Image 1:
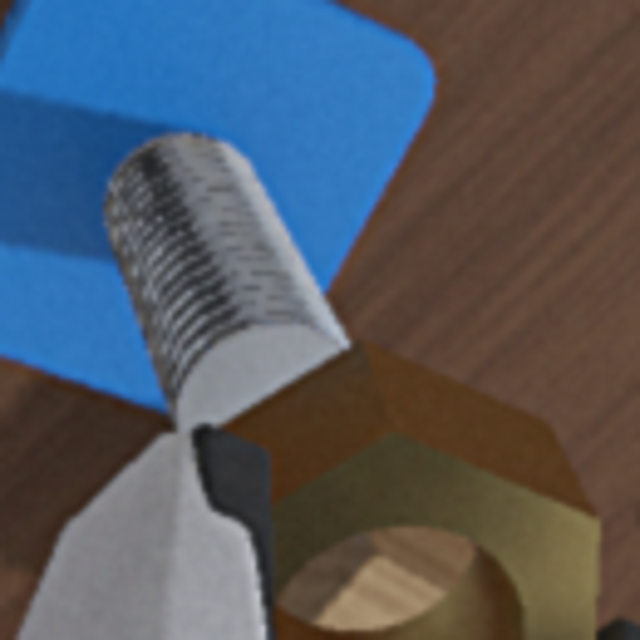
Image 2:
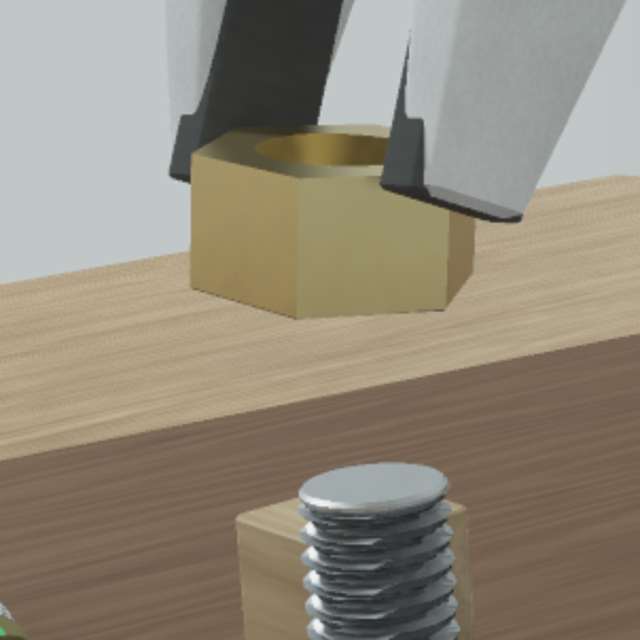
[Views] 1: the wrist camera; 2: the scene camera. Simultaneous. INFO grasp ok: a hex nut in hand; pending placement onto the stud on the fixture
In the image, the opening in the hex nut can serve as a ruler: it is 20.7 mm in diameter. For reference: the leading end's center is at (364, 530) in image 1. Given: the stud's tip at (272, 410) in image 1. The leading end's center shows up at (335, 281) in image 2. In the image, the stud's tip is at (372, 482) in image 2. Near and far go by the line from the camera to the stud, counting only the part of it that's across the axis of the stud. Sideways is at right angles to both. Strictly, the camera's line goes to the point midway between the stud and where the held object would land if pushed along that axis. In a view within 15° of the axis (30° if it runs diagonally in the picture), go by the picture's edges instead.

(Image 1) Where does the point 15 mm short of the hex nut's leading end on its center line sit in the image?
(392, 626)
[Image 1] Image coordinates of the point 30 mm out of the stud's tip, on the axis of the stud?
(348, 582)
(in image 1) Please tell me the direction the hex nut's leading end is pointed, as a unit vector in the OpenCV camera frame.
[-0.14, -0.42, 0.90]
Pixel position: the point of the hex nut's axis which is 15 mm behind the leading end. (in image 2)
(338, 165)
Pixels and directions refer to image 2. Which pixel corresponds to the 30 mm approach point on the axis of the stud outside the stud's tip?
(356, 252)
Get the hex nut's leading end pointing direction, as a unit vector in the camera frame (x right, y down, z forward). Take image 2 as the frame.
[-0.04, 0.98, 0.19]
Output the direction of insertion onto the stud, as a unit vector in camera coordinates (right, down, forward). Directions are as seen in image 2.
[0.06, 0.99, 0.11]
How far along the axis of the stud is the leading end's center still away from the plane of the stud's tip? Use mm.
26.8 mm
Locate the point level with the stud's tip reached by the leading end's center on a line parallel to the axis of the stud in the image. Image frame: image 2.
(350, 489)
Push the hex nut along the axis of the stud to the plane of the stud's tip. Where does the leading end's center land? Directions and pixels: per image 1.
(293, 382)
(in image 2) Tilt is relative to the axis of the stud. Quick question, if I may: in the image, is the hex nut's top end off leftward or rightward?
It is off 6° rightward.
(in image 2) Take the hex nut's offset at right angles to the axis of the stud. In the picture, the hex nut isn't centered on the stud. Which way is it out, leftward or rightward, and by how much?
Leftward, 2.9 mm
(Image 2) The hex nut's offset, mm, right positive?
-2.9 mm
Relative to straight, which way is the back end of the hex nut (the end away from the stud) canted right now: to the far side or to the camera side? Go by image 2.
Camera side
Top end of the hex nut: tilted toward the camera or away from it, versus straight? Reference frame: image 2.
Toward
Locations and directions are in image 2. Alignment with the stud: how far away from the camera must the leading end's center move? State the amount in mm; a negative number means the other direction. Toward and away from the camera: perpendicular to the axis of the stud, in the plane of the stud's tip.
+2.2
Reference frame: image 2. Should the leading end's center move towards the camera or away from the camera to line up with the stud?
away
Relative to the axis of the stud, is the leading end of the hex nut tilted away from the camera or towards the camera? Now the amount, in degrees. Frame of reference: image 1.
away, 6°
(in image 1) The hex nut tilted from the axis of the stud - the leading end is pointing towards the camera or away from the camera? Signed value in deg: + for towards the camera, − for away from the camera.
-6
